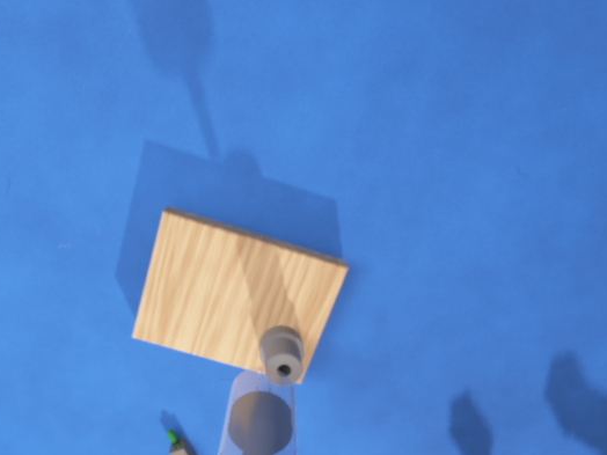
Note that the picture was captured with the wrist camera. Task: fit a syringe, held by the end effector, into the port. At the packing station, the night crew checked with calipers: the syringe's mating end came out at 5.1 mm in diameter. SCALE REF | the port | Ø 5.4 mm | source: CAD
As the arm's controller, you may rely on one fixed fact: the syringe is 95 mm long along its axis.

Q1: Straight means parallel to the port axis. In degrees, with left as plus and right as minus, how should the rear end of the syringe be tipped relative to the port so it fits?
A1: -4°
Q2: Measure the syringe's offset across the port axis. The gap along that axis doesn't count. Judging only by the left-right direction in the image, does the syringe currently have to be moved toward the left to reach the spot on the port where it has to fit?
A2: No
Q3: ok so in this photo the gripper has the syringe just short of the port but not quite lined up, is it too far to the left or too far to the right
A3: too far to the left
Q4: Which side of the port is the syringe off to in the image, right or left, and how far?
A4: Left, 7 mm
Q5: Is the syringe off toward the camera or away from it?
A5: toward
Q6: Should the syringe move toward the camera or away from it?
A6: away
